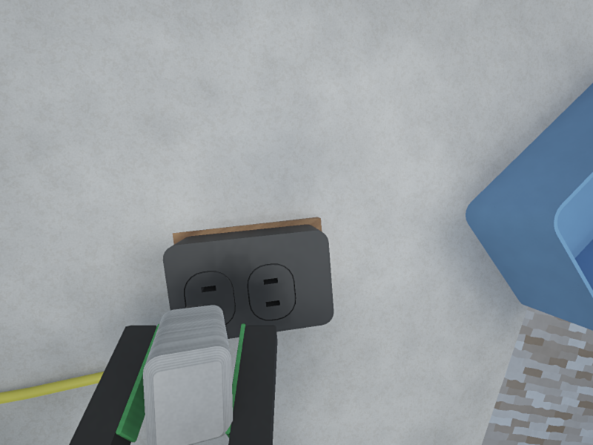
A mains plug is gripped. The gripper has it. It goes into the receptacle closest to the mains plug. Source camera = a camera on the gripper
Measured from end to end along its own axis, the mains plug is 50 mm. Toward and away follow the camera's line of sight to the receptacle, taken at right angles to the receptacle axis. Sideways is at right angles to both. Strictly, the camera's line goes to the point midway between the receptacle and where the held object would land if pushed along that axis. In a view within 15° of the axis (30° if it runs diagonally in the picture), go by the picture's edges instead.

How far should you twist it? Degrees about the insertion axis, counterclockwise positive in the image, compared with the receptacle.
+5
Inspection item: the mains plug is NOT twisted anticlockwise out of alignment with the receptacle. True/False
True
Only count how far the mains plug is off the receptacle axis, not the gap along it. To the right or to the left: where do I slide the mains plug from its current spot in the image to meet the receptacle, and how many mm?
To the right, 2 mm
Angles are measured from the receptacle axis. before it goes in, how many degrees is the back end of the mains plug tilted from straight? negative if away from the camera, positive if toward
+7°
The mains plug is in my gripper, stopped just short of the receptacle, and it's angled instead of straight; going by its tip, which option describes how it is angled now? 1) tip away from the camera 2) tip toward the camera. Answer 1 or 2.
1
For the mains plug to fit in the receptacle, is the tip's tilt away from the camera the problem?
Yes
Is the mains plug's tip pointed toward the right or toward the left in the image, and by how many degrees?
Toward the left, 9°
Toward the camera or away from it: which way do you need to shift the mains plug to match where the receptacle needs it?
Away
